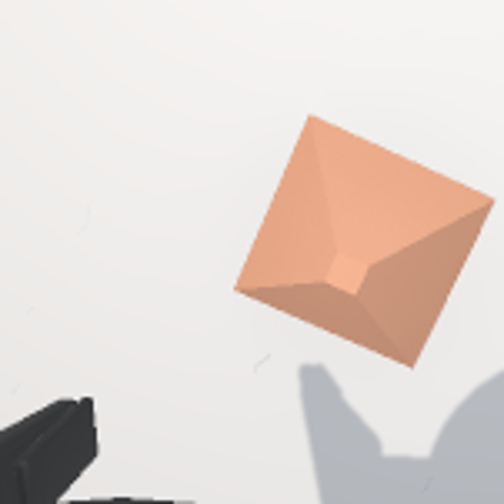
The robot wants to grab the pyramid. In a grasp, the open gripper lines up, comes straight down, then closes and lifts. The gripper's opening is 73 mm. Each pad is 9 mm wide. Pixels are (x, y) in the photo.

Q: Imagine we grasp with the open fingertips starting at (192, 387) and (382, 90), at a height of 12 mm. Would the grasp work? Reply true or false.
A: false
